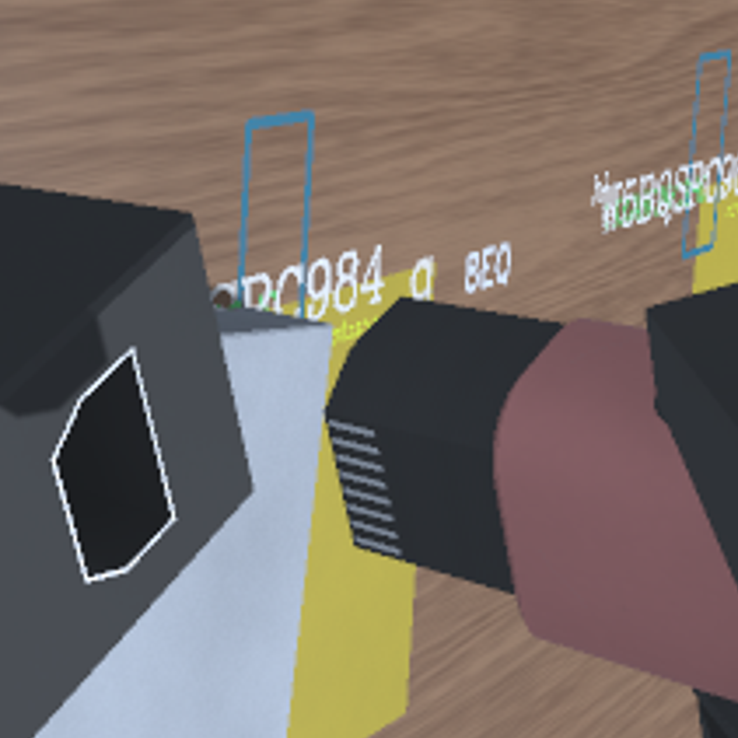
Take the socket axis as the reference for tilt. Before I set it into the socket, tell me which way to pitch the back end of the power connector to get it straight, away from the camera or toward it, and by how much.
Away from the camera by 2°
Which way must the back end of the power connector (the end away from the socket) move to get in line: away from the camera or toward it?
Away from the camera
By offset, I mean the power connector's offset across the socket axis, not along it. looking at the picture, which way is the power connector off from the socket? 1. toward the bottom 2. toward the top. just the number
2
